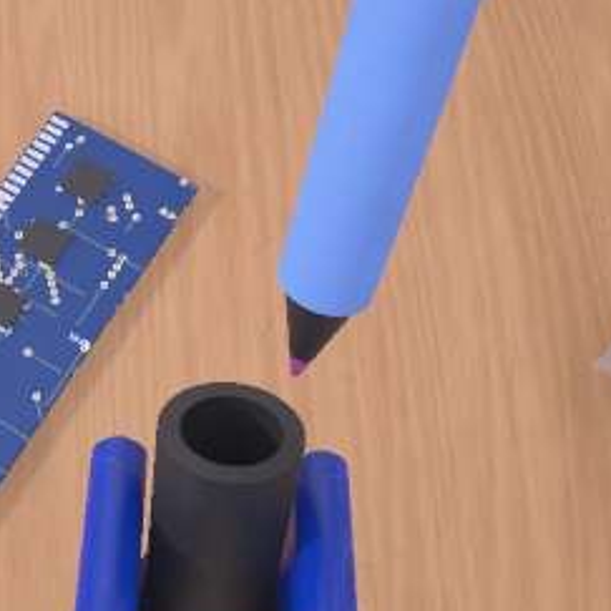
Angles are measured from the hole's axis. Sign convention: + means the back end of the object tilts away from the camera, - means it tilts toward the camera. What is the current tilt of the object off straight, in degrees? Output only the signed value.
-6
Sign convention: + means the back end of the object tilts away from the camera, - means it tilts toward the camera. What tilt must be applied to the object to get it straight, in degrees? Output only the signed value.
+6
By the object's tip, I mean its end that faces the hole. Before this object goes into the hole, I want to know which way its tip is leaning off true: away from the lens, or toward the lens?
Away from the lens
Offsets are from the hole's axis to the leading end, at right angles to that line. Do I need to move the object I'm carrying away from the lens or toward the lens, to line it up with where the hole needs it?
I need to move it toward the lens.
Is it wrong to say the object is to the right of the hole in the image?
No
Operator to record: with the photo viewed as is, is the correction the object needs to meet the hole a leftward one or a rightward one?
Leftward
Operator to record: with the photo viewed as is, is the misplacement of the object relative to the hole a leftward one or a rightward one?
Rightward
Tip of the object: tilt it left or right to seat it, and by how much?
Right by 6°
